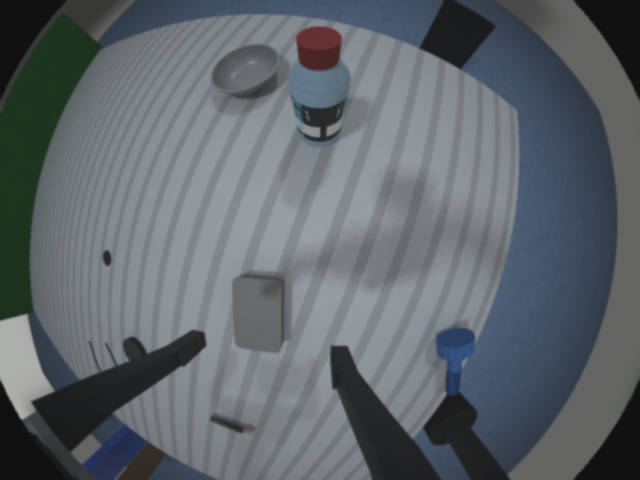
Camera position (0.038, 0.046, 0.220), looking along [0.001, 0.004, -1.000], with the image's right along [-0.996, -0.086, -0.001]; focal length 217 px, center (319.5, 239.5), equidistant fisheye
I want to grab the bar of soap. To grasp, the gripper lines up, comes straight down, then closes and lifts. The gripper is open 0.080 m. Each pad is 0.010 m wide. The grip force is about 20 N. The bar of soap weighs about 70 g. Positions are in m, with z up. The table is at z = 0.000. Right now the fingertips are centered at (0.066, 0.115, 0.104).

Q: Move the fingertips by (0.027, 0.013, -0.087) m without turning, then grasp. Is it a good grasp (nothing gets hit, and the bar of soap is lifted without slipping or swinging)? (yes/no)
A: yes

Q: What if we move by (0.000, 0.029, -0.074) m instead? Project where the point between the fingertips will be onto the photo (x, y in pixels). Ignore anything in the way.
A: (282, 337)

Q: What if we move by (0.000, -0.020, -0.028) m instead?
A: (274, 304)

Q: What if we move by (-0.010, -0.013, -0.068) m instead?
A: (293, 300)

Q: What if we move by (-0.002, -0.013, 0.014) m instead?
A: (261, 339)

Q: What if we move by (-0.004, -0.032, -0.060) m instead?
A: (287, 280)

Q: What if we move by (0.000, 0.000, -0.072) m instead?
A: (283, 311)

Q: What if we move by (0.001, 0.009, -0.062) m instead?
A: (279, 324)

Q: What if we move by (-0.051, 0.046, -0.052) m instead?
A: (335, 369)
